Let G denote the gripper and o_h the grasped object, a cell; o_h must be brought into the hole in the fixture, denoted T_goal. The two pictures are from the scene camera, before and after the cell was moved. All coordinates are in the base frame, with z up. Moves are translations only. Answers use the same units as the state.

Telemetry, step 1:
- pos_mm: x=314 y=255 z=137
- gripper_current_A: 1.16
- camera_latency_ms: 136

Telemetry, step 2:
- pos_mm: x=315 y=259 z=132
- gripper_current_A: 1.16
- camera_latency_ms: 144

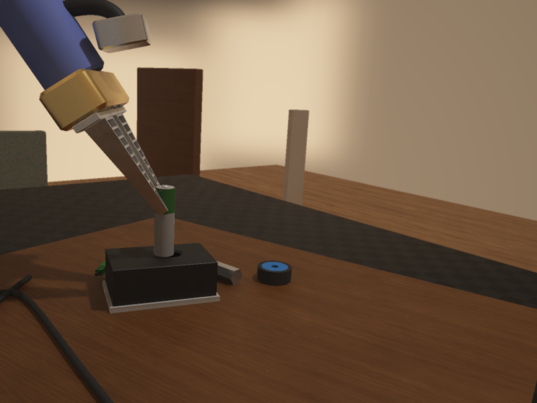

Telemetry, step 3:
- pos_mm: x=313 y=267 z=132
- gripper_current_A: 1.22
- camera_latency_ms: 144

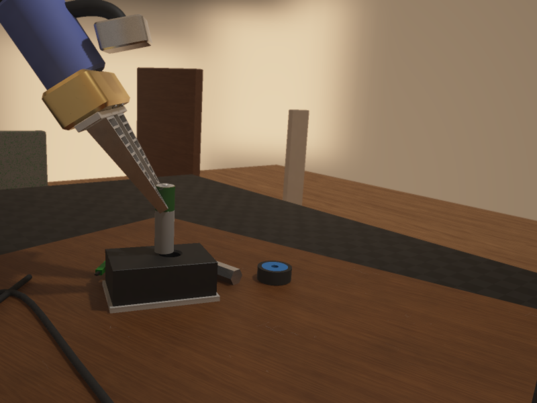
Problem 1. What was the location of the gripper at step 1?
x=314 y=255 z=137

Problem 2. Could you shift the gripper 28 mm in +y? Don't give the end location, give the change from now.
x=0 y=28 z=0
